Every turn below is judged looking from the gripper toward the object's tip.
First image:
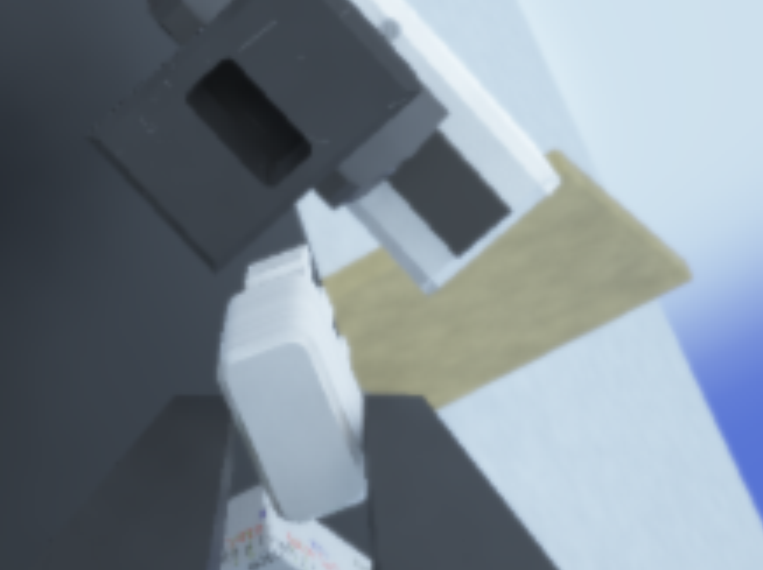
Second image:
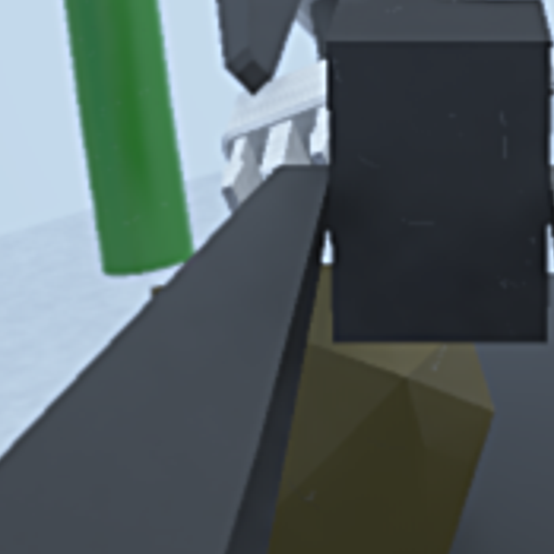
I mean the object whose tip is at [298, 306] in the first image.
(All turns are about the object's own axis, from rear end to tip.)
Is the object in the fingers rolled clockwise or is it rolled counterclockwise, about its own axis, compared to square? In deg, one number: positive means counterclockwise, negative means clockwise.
21.5
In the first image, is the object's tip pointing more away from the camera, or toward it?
Away
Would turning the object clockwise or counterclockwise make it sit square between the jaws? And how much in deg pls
Clockwise, 21.5°
